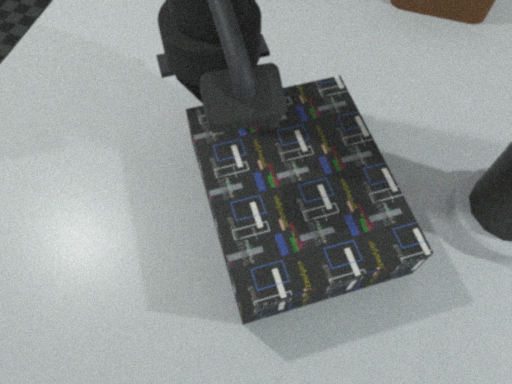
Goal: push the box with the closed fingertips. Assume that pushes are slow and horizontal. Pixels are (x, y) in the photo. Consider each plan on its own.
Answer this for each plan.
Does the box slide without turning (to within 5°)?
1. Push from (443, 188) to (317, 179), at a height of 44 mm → Yes
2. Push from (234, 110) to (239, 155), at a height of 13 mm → No
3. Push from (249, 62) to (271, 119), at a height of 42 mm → Yes
